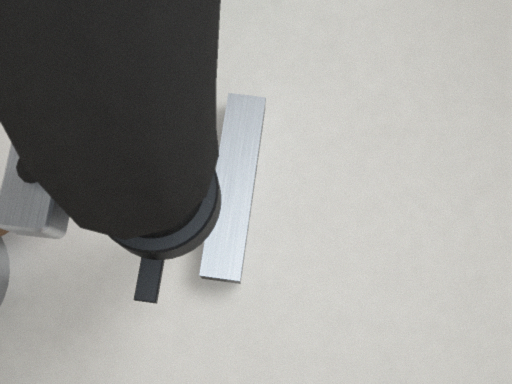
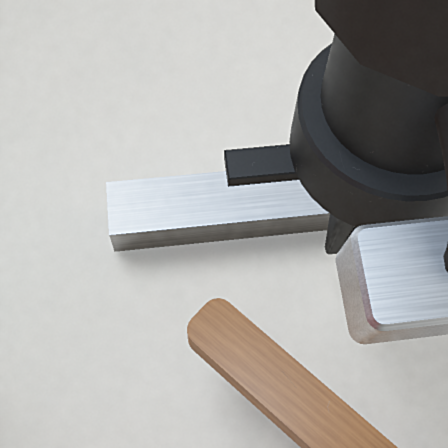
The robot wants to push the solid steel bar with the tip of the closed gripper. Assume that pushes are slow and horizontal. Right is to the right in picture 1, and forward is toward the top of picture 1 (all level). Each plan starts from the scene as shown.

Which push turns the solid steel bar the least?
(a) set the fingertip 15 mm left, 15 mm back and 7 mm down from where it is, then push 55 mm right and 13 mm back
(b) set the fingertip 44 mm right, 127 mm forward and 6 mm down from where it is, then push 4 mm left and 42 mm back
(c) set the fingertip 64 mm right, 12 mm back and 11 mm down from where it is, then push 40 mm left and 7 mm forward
(b)

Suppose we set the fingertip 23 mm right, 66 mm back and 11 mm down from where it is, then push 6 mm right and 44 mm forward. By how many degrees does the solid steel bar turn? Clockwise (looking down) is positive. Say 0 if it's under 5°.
0

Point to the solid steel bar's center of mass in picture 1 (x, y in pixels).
(234, 186)
